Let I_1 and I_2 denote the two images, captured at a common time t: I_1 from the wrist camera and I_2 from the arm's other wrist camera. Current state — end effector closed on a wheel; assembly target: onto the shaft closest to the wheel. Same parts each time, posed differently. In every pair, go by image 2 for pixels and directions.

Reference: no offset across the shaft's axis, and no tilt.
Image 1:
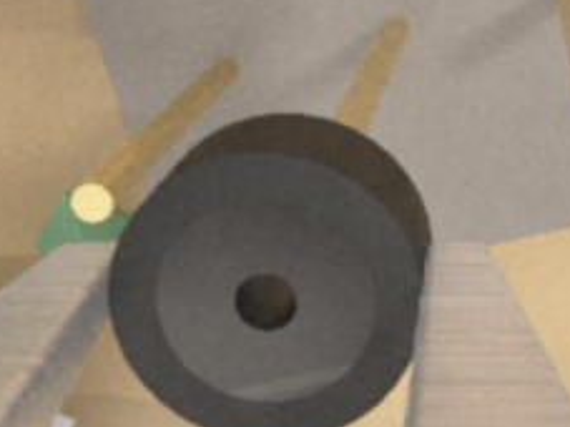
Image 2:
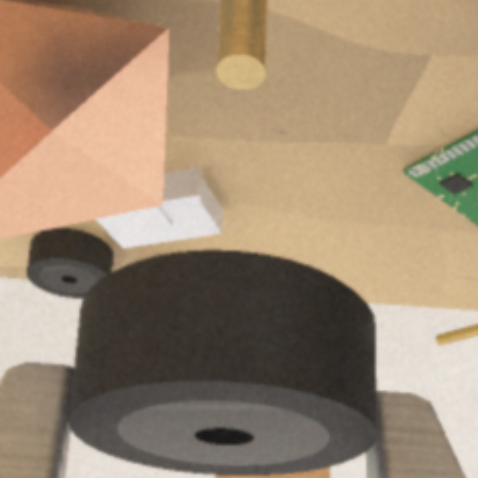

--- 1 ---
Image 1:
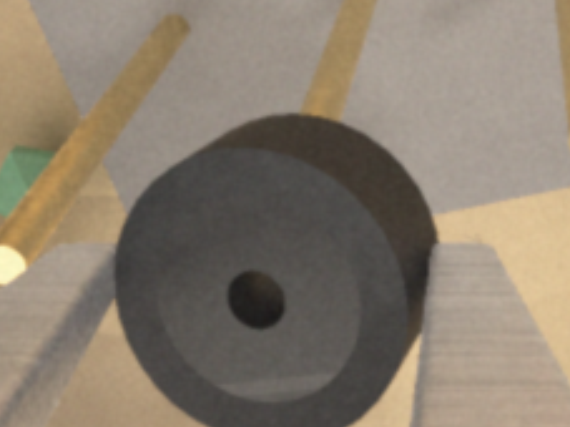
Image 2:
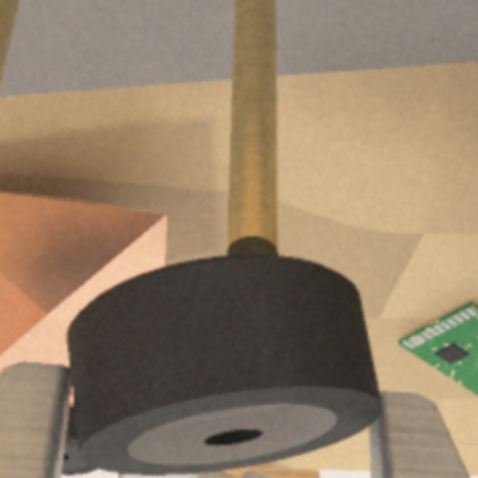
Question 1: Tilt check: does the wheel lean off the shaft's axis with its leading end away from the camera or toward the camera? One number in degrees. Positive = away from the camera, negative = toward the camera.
-14
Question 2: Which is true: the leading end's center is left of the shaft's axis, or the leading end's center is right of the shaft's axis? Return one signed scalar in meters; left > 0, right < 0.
+0.0034
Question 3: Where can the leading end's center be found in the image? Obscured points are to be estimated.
[214, 319]
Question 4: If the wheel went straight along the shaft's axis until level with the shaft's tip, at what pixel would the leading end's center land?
[217, 254]
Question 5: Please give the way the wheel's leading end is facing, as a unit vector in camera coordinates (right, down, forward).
[-0.16, -0.96, 0.22]

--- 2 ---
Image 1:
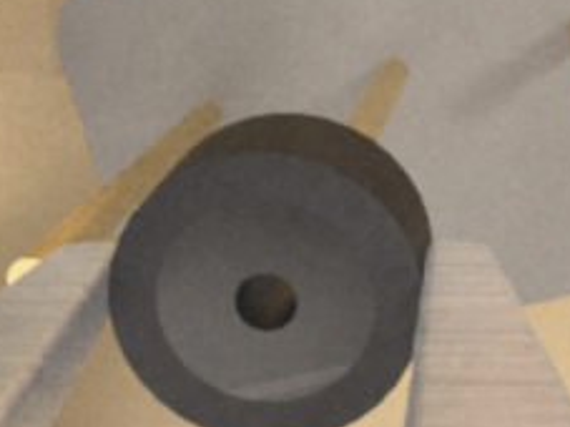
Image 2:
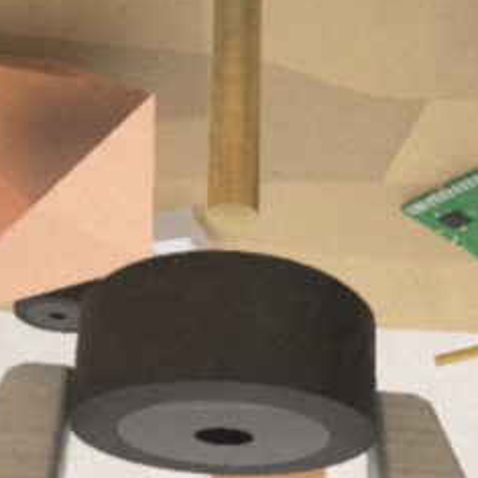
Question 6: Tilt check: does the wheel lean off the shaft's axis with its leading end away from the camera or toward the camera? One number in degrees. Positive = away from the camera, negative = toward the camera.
+1
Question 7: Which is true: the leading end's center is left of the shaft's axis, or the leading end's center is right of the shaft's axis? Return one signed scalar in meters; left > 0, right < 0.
+0.0001
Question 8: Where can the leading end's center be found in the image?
[229, 320]
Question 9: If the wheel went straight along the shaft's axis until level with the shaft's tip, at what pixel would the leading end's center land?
[231, 224]
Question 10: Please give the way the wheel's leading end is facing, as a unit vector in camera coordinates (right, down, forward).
[0.03, -0.96, 0.29]
